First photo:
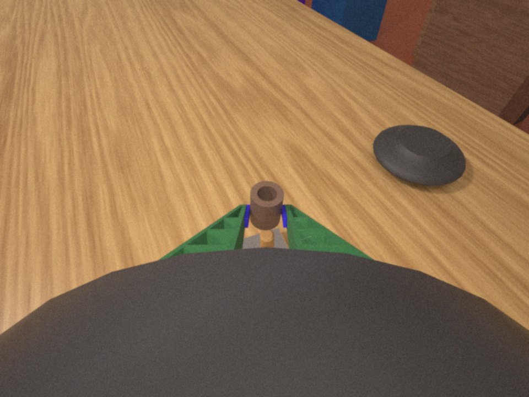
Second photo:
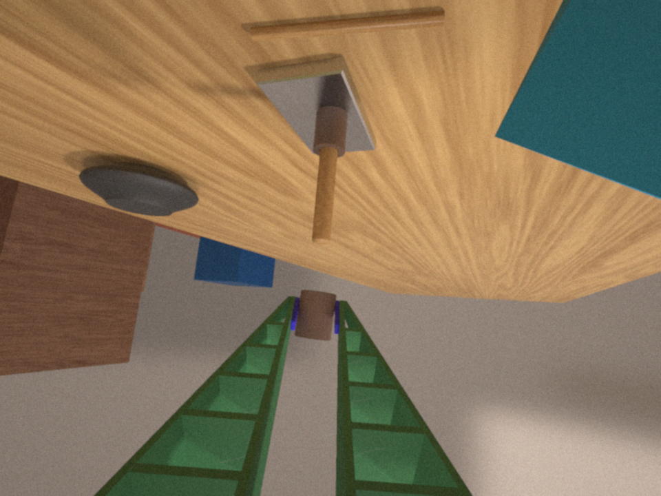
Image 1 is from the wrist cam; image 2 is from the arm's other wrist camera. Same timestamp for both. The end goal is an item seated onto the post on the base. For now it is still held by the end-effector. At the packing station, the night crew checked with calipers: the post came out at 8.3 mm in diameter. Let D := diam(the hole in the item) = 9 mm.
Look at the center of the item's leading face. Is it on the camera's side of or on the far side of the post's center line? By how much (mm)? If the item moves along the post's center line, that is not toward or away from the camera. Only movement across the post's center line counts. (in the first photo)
Camera's side, 4.0 mm
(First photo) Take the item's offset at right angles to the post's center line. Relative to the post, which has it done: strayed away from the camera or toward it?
toward
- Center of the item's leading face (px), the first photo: (265, 217)
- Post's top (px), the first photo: (267, 234)
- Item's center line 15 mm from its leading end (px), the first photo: (266, 198)
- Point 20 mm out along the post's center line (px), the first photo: (267, 213)
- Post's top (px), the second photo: (320, 243)
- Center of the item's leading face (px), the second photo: (318, 292)
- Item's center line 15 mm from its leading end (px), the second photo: (313, 328)
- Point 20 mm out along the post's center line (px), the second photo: (316, 288)
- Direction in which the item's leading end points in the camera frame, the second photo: [0.13, -0.97, 0.18]
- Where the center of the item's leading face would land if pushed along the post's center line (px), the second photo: (323, 241)
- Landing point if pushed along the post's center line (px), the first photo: (265, 240)
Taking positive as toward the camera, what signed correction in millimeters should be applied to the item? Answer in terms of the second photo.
-4.0 mm
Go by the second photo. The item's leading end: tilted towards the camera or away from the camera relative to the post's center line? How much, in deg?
0 degrees
